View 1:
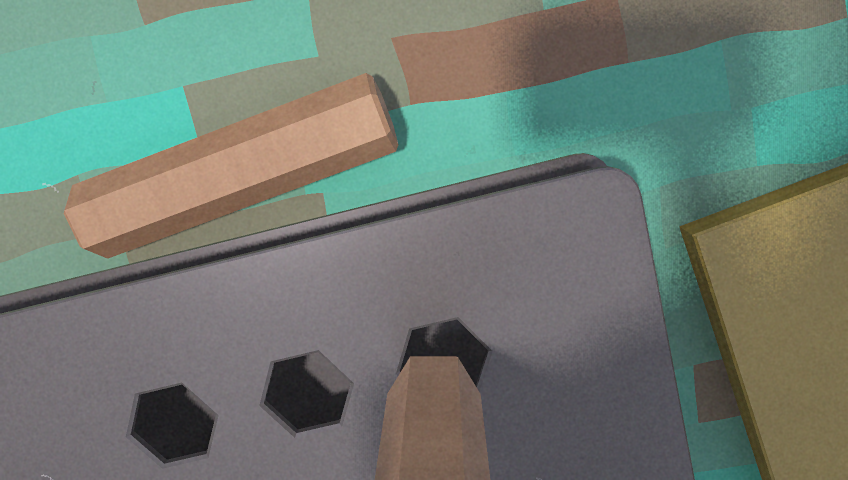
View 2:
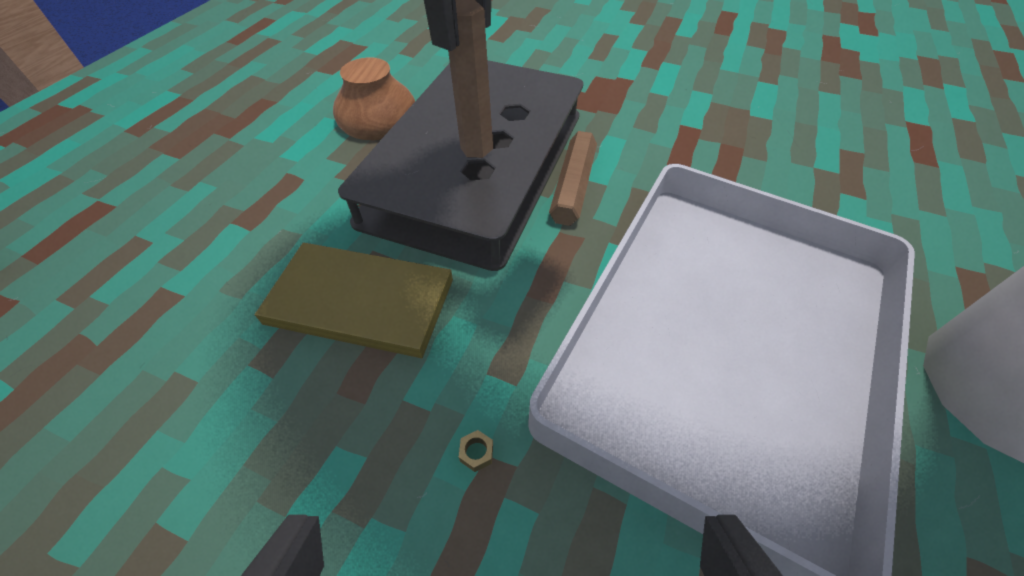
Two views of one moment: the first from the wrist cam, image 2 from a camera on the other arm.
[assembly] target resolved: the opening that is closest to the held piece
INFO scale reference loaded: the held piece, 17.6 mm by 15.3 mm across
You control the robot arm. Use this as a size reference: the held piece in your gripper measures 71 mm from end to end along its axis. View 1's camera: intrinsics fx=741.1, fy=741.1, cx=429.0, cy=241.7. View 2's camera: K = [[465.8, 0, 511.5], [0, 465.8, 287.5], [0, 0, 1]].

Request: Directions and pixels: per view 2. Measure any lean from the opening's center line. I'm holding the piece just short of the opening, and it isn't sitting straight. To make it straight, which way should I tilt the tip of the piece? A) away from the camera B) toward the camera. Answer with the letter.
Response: A

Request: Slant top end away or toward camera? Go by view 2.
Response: toward

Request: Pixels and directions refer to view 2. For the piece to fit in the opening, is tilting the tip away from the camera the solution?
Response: Yes

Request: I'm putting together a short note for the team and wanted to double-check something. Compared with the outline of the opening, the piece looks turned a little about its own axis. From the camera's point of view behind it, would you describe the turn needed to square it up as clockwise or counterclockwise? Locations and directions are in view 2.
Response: Counterclockwise

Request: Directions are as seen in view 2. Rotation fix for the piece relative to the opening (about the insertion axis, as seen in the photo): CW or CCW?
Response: CCW

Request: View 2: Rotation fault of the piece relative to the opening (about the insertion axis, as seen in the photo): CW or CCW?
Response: CW

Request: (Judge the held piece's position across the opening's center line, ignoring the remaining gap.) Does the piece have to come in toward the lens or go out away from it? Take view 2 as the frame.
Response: in

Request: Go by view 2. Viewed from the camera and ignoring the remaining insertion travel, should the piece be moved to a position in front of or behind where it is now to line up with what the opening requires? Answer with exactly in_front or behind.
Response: in_front
